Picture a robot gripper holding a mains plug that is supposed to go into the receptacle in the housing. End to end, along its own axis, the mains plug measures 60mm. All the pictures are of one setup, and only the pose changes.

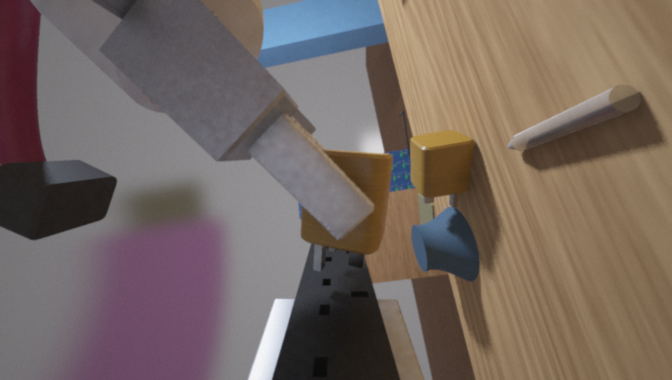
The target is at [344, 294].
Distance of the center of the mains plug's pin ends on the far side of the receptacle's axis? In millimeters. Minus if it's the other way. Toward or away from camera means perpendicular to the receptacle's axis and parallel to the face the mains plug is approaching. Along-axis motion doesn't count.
12.0
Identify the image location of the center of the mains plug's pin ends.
[343, 262]
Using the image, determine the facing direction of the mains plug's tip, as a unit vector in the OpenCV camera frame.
[-0.06, 0.98, 0.20]

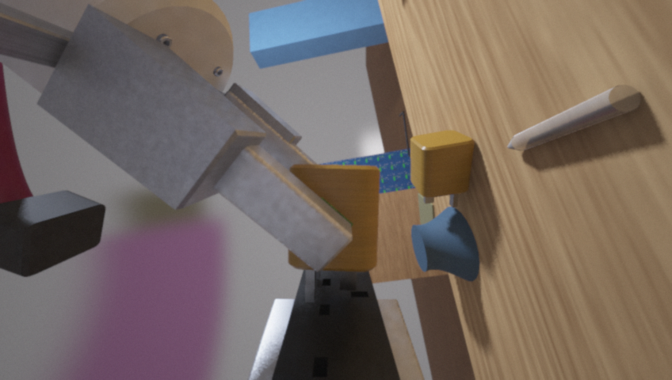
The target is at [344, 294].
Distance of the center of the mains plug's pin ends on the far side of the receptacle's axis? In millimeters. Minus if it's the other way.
-0.3
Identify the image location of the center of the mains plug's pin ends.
[332, 288]
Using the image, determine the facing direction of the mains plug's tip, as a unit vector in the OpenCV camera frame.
[-0.02, 1.00, 0.04]

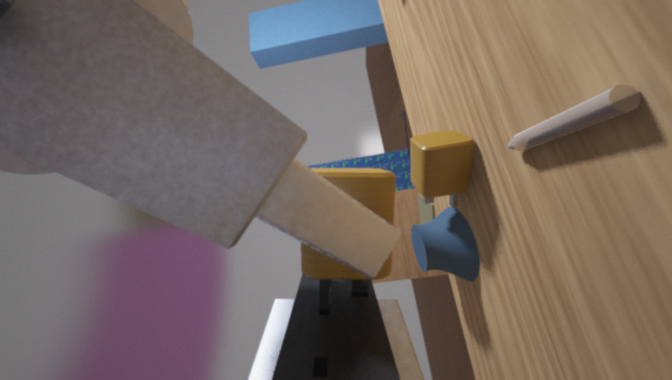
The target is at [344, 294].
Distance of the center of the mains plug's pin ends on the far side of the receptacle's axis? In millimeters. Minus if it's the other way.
0.0
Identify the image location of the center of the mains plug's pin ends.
[344, 290]
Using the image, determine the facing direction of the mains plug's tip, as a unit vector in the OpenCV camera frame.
[0.00, 0.99, 0.14]

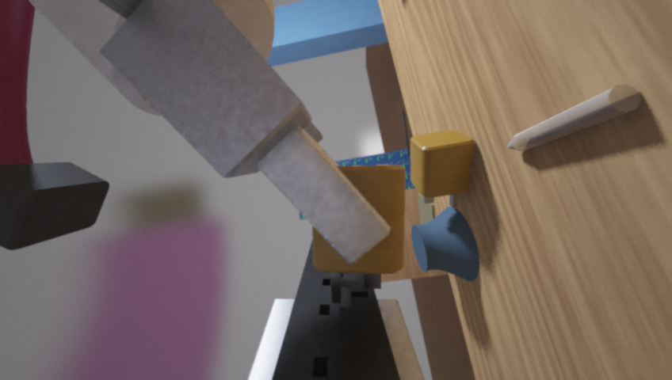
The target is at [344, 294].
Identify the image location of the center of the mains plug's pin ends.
[357, 286]
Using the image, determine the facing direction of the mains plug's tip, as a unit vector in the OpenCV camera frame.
[0.02, 0.99, 0.11]

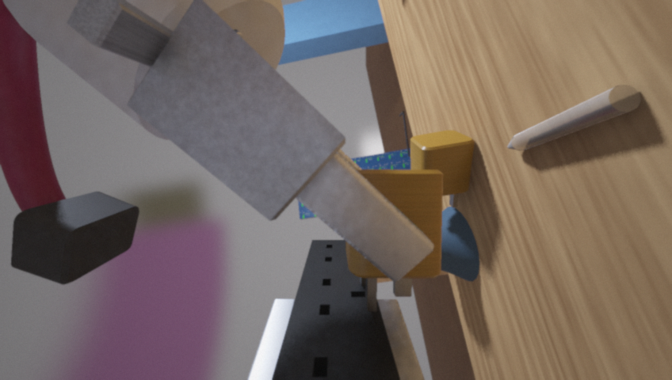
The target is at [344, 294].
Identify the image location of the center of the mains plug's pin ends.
[386, 295]
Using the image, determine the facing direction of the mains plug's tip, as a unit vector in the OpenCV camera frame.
[0.00, 1.00, 0.04]

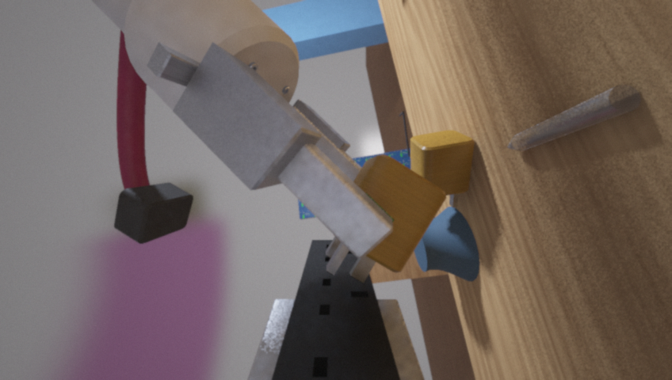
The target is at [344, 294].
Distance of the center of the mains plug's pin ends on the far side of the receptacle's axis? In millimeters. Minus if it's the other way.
7.7
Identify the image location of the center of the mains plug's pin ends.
[344, 271]
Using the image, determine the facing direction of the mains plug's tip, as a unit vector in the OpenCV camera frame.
[-0.52, 0.85, 0.00]

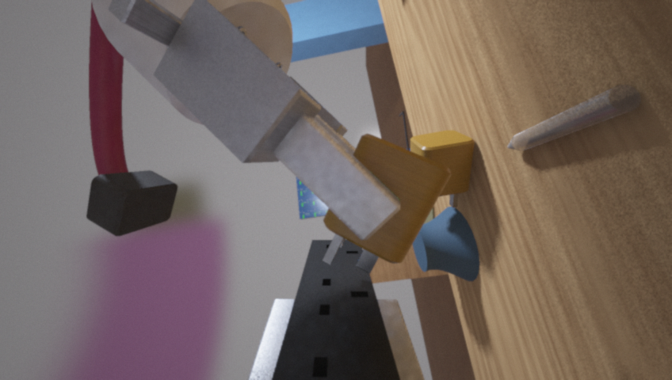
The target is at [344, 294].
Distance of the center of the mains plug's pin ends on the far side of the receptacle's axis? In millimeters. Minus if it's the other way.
5.1
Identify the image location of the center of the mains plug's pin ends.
[349, 261]
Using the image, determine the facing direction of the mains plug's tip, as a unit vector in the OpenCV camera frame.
[-0.41, 0.89, 0.19]

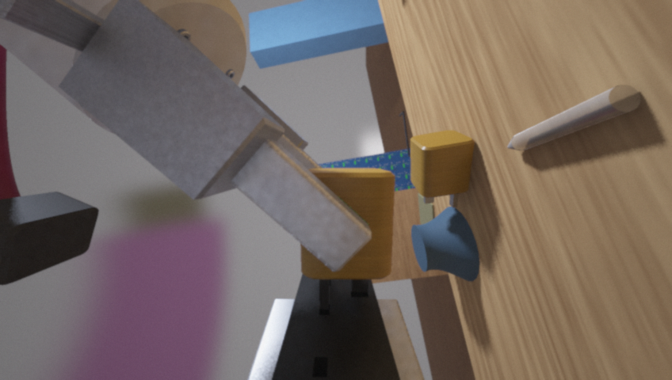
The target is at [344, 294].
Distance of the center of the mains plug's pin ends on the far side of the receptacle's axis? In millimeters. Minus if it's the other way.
0.0
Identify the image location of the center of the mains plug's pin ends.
[344, 290]
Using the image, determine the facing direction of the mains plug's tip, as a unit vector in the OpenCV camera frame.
[0.00, 0.99, 0.15]
